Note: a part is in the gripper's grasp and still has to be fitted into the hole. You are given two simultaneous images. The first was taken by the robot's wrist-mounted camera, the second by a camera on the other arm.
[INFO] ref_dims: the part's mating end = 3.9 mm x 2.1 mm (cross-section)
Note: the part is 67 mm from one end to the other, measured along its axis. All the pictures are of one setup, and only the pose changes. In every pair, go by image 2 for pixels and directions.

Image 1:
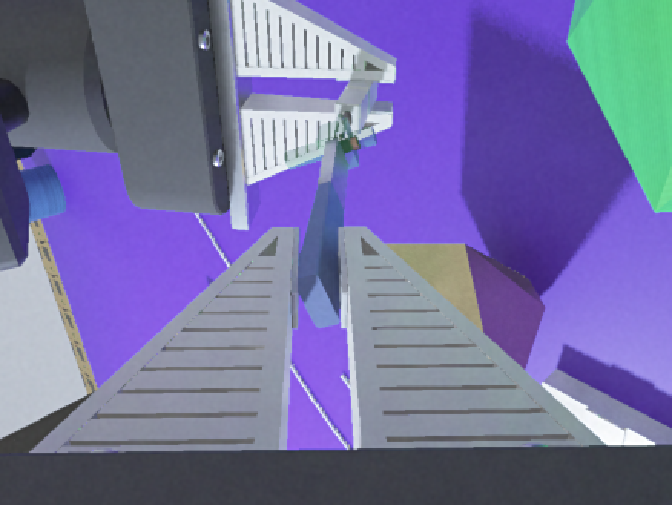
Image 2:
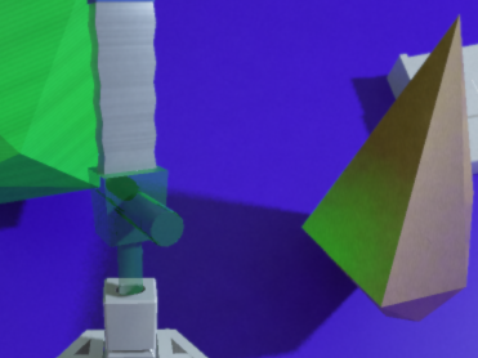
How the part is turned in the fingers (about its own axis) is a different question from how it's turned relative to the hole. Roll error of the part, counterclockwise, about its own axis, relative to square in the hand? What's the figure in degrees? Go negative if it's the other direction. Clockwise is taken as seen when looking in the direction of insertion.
21

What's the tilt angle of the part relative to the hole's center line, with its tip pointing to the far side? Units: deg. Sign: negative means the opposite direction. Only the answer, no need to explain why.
-11

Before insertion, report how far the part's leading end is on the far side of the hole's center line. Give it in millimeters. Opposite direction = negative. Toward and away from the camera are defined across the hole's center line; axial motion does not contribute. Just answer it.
-1.3

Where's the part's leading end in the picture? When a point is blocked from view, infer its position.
(131, 292)

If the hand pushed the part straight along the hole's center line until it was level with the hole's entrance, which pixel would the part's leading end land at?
(131, 293)

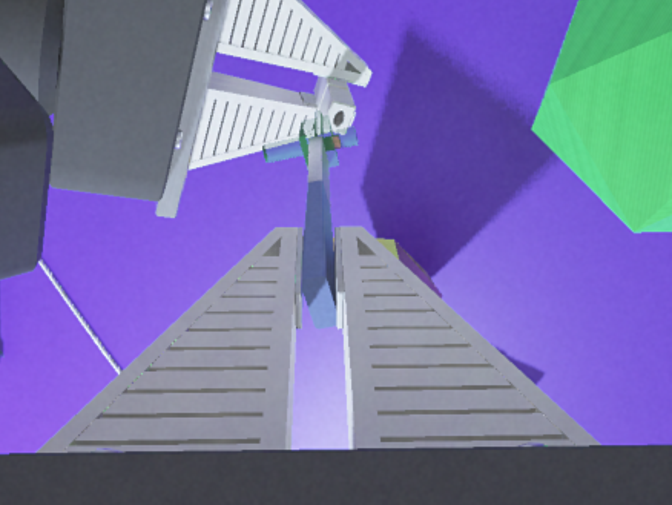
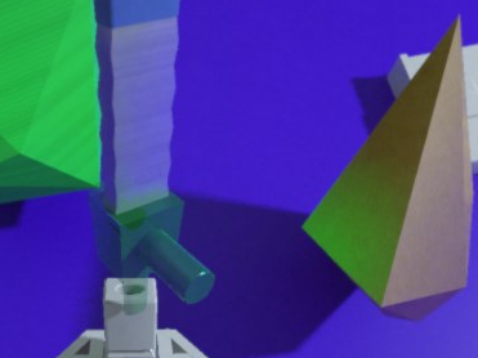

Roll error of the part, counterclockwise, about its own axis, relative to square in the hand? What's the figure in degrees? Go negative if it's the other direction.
13

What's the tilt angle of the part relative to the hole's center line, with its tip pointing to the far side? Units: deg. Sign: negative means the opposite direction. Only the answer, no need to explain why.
6

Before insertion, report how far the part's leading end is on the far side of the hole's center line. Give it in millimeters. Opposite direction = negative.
-5.3

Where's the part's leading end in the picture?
(135, 309)

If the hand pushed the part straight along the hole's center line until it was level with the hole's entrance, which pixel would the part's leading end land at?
(135, 310)

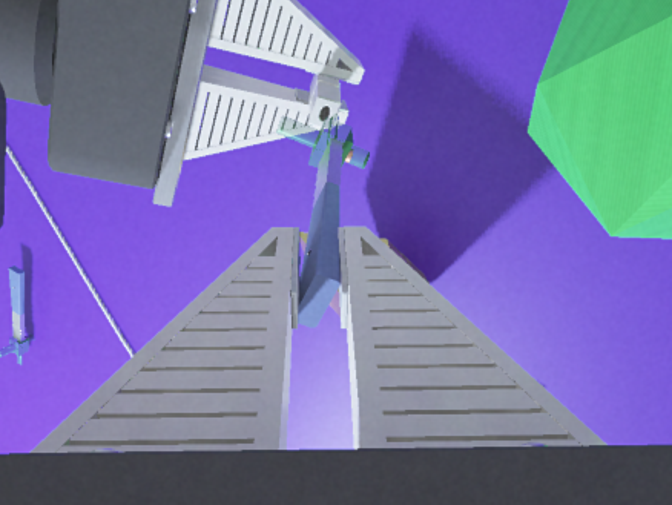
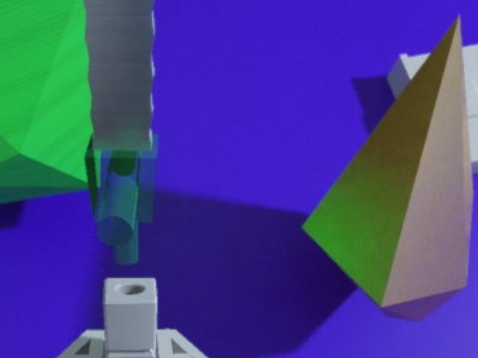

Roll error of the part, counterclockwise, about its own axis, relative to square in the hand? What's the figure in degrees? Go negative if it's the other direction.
-23

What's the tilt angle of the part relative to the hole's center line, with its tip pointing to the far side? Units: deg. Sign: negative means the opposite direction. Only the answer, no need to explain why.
4

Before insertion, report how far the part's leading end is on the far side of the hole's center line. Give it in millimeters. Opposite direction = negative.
2.2

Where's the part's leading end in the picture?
(125, 260)

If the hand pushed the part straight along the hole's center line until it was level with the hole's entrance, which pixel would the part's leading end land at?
(125, 280)

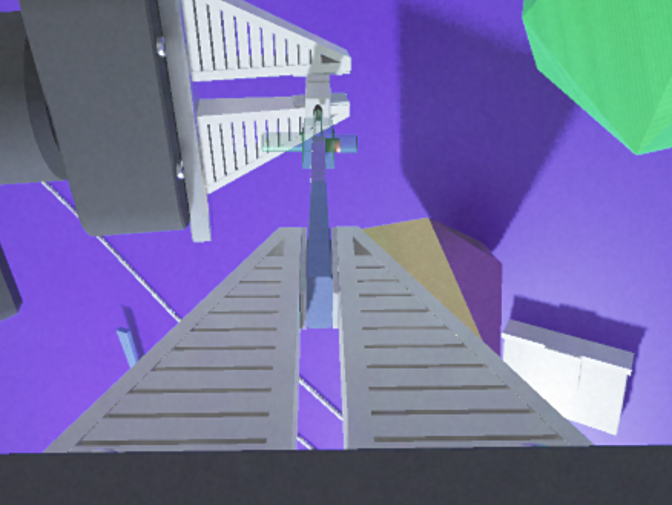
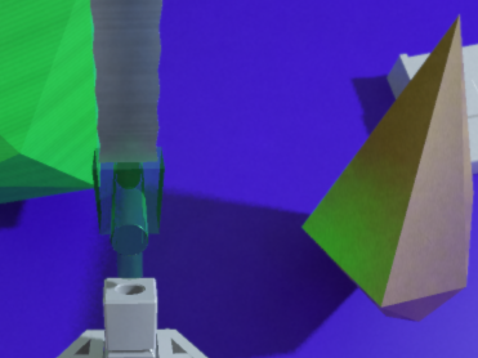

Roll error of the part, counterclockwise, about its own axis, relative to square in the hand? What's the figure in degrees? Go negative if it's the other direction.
0

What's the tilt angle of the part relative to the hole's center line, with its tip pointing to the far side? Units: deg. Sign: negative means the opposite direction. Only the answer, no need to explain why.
0

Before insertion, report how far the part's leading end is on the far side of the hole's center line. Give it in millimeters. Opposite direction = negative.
0.0

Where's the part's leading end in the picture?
(129, 276)

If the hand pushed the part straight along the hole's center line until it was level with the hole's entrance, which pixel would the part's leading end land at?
(130, 288)

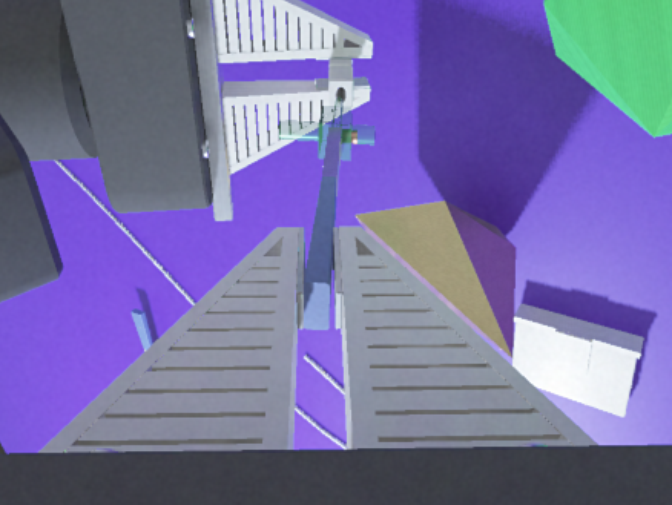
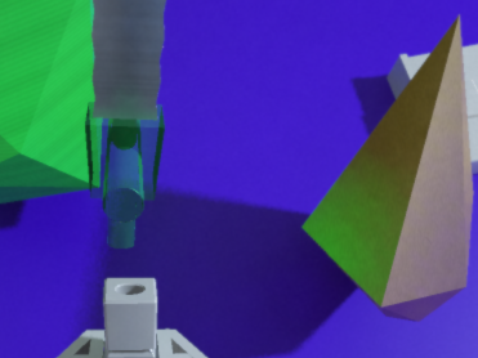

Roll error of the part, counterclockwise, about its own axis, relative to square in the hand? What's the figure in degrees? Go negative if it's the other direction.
0

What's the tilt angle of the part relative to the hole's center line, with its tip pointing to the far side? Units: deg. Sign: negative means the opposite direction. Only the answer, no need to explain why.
4

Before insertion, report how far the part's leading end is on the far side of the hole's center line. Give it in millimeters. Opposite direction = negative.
-0.7

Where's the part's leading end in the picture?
(120, 244)

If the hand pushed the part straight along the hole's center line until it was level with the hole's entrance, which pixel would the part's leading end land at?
(121, 291)
